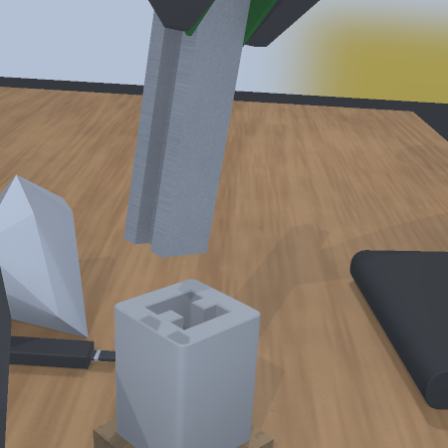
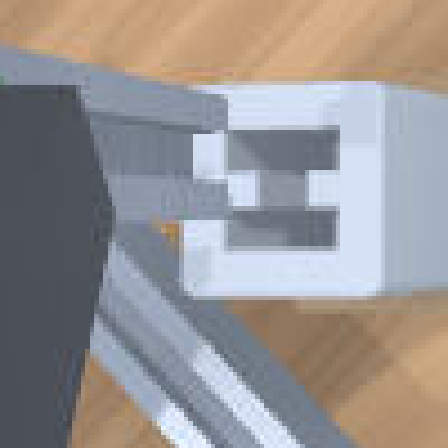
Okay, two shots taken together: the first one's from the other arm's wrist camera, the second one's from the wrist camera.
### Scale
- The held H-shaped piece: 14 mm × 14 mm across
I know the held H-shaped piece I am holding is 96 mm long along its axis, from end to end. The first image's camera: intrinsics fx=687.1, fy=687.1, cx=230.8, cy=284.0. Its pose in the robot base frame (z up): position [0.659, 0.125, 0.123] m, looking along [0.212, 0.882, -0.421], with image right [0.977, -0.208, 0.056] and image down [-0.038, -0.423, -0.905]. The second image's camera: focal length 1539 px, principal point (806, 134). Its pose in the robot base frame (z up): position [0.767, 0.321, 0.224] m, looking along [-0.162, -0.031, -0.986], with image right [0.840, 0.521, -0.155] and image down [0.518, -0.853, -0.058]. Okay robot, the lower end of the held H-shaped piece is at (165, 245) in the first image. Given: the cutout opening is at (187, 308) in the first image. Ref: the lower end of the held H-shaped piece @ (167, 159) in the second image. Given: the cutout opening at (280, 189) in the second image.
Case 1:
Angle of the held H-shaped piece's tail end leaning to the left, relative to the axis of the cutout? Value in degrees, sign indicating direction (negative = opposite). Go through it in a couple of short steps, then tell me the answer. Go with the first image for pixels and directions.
Tip at (165, 245)
30 mm back along its center line: (185, 116)
If it were straight, that would be at (167, 117)
The difference has a component of 17.5 px to the right
At about 4.58 px/mm, that's 17.5 / 4.58 = 3.8 mm
Its tail end leans asin(3.8 / 30) = 7° that way, so its tip points to the left
So: -7

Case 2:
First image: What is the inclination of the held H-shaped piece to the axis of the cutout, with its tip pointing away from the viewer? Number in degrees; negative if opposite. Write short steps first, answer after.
Tip at (165, 245)
30 mm back along its center line: (185, 116)
If it were straight, that would be at (167, 117)
The difference has a component of 3.0 px away from the viewer
At about 0.93 px/mm, that's 3.0 / 0.93 = 3.2 mm
Its tail end leans asin(3.2 / 30) = 6° that way, so its tip points toward the viewer
So: -6

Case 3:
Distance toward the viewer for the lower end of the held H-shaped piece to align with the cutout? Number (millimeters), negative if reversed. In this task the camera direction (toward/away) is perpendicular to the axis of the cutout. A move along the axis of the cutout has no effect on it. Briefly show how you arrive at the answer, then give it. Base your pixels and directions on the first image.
The first image: tip at (165, 245), cutout at (187, 308)
The second image: tip at (167, 159), cutout at (280, 189)
Let g be the gap along the axis, d the offset away from the first image's camera, and s the offset to the right in the first image
s ≈ -5.7 mm
In the first image it looks 14.6 mm out along the axis: 0.89 g + 0.45 d + 0.01 s = 14.6
In the second image it looks -2.8 mm across the axis (down is positive): -0.79 d + 0.61 s = -2.8
Solving: g = 16.9 mm, d = -0.9 mm
So: -0.9

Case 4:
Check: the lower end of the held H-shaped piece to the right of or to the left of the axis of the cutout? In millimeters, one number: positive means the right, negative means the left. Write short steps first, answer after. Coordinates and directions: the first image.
Tip at (165, 245), cutout at (187, 308)
Gap along the axis ≈ 16.9 mm
Pushed straight in, it lands at (164, 309)
Its miss has a component of 23.3 px to the left
Scale that way ≈ 4.07 px/mm
Offset = 23.3 / 4.07 = 5.7 mm
So: -5.7
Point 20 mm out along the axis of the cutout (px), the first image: (190, 232)
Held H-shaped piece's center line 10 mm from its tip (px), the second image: (130, 155)
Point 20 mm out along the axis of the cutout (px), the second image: (192, 185)
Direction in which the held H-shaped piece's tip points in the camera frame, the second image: [-0.01, 0.06, 1.00]
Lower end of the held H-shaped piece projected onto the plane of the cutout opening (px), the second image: (243, 165)

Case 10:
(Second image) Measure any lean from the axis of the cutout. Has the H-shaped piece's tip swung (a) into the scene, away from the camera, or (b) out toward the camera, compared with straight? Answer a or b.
a
